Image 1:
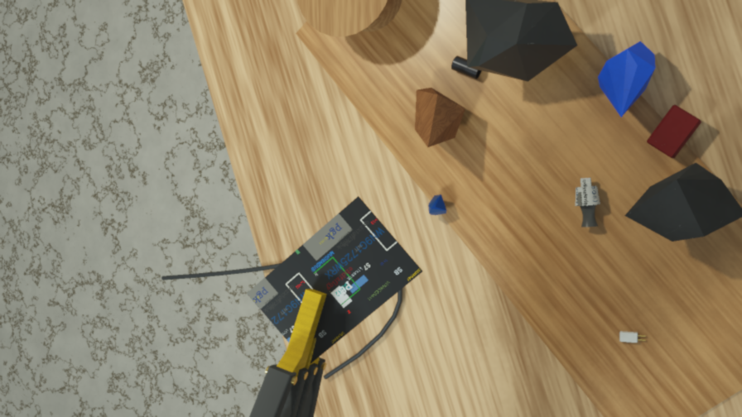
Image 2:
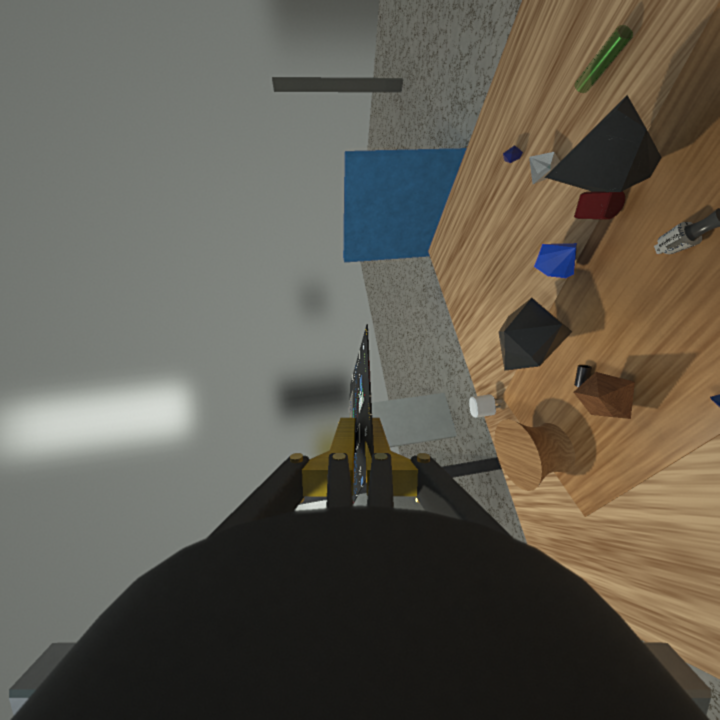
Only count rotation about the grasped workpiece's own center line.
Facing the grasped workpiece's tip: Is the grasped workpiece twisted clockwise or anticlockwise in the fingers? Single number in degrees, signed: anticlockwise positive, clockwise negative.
+12
